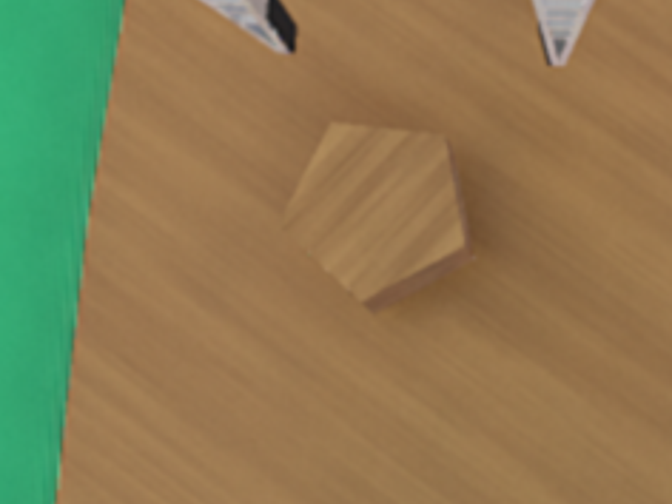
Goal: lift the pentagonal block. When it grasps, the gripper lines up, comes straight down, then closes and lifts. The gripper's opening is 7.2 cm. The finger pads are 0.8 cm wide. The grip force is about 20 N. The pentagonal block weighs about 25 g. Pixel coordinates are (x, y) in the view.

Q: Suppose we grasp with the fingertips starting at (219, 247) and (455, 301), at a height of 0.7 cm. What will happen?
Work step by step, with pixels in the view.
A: Way in: clear.
The fingers overlap it by 1.5 cm from their tips.
They only catch its edge, so the first finger pushes it aside.
Answer: A finger catches its edge, and pushes it aside.
